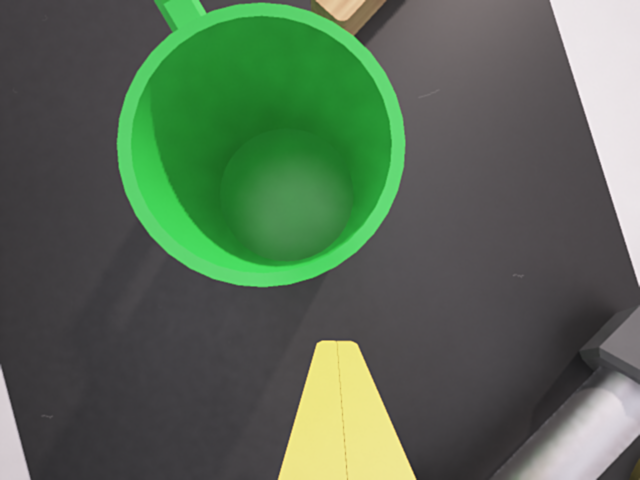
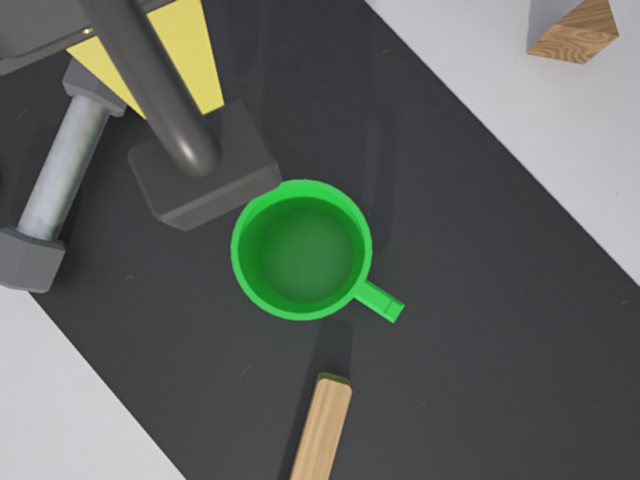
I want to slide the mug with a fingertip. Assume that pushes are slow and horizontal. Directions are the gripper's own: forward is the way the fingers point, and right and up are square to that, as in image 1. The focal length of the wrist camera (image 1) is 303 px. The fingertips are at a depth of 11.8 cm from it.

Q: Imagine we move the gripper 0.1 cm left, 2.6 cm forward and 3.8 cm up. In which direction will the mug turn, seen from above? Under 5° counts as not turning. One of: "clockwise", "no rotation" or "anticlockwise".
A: anticlockwise

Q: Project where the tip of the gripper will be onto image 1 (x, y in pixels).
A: (335, 228)

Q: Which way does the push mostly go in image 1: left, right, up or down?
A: up

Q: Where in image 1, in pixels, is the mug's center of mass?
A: (273, 169)

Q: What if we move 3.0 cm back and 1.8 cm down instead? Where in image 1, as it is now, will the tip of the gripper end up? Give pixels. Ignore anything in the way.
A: (338, 454)

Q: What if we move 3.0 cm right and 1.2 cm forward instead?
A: (405, 322)
